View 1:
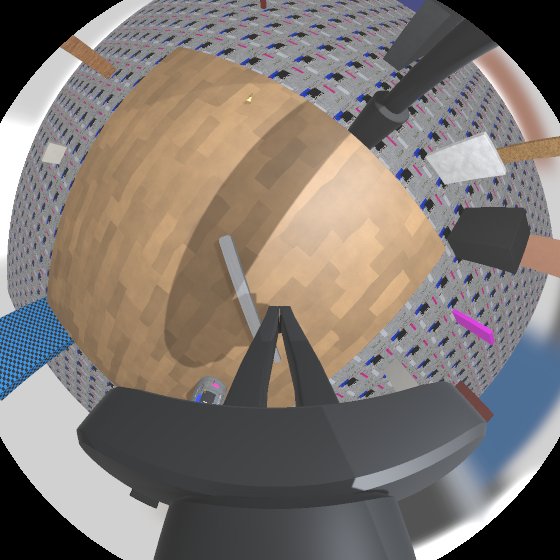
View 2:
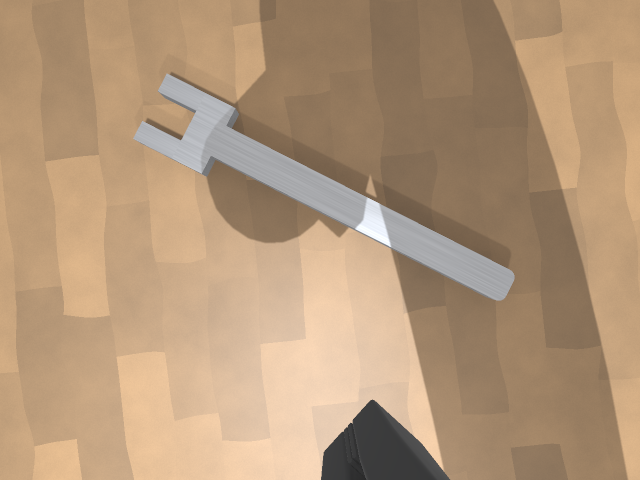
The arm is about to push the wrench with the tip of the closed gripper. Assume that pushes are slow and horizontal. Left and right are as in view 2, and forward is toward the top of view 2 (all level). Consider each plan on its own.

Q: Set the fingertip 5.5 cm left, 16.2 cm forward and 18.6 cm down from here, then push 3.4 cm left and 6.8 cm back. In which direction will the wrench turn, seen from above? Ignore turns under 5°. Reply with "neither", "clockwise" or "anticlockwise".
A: anticlockwise

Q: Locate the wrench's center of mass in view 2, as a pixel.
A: (312, 189)

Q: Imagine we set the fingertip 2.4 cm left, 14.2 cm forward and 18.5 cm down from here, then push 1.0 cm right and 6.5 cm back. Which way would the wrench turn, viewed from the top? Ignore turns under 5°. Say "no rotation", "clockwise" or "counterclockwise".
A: no rotation
